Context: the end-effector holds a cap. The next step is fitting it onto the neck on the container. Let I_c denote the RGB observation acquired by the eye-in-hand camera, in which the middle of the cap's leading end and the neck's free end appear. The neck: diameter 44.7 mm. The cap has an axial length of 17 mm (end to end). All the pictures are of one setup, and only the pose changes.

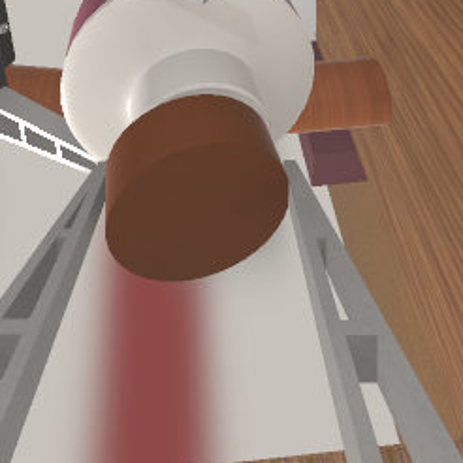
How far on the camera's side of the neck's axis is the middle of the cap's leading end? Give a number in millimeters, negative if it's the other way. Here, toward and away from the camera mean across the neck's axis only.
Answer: 0.9

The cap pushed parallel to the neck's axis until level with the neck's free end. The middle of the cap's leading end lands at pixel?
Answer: [188, 144]

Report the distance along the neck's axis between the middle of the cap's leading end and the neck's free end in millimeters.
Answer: 5.7 mm

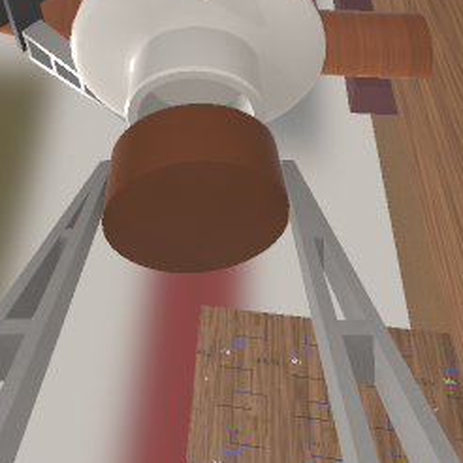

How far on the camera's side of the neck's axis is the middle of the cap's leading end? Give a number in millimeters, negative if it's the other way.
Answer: -3.4

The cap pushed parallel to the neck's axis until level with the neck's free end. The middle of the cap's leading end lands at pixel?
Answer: [196, 125]

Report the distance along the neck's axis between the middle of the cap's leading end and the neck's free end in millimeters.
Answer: 11.5 mm

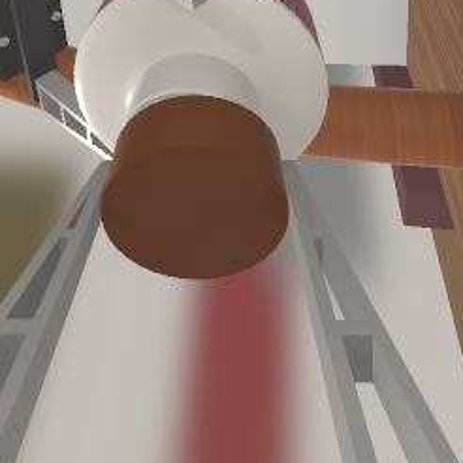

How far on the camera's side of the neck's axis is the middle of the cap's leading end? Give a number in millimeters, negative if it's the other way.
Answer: 1.8

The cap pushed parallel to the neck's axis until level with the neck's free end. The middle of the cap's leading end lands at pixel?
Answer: [198, 146]

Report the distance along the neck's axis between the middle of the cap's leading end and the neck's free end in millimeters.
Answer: 5.0 mm

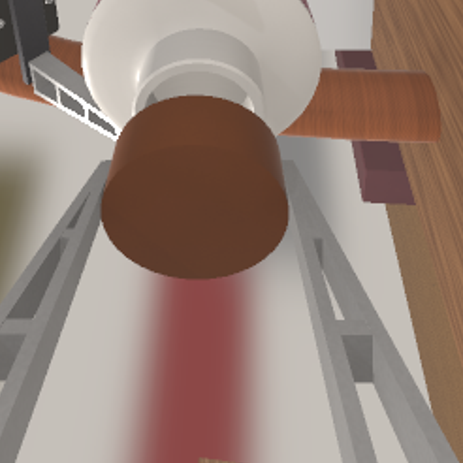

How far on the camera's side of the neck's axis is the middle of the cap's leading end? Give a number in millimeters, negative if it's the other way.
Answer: 0.0

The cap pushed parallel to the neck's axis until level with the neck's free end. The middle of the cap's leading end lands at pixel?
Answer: [199, 116]

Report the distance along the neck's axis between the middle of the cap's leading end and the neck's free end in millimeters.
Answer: 16.5 mm

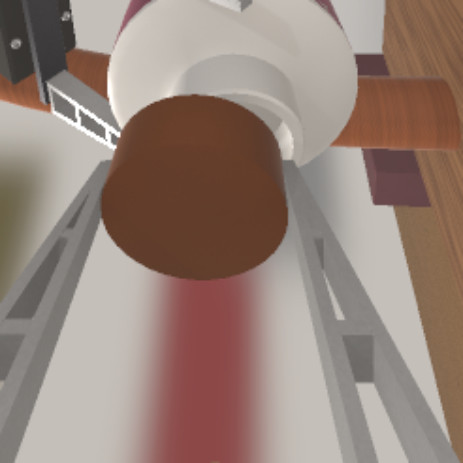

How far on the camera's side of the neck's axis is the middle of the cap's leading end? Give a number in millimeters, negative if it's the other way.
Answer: 3.8

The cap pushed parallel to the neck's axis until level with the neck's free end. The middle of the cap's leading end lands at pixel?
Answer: [199, 138]

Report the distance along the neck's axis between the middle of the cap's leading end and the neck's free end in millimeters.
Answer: 7.7 mm

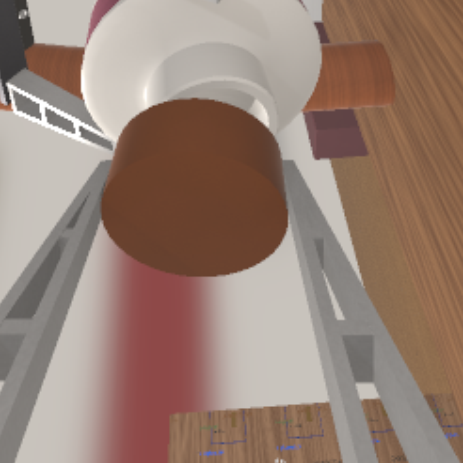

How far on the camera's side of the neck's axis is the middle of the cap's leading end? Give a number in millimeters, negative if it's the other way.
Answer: 5.6

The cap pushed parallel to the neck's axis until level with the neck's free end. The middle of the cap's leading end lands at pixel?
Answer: [193, 122]

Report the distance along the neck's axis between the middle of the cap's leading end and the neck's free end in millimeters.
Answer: 13.6 mm

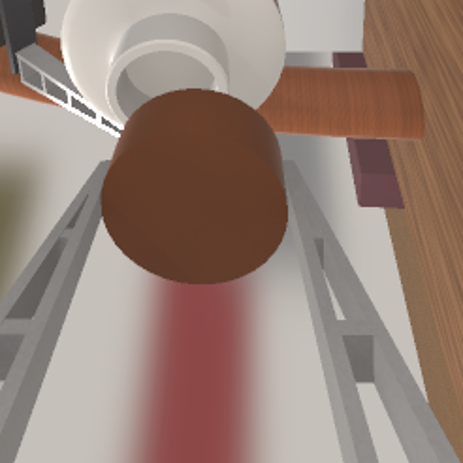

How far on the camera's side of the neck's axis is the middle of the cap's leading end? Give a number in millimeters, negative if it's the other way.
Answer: 2.0

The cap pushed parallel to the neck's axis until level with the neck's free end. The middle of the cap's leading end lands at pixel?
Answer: [201, 92]

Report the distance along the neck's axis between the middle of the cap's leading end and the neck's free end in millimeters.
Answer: 27.6 mm

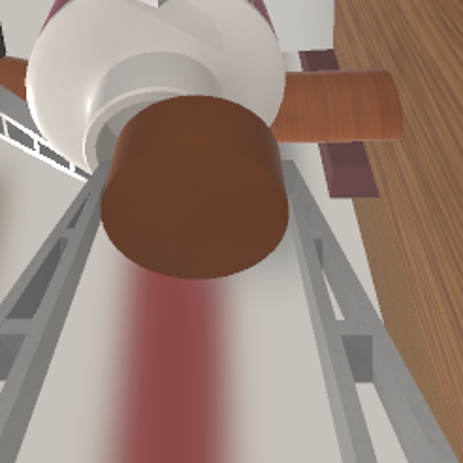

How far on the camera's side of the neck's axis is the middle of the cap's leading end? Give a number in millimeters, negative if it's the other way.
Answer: 0.3

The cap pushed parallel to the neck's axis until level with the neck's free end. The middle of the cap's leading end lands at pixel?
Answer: [196, 145]

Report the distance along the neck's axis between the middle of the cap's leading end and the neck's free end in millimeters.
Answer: 5.3 mm
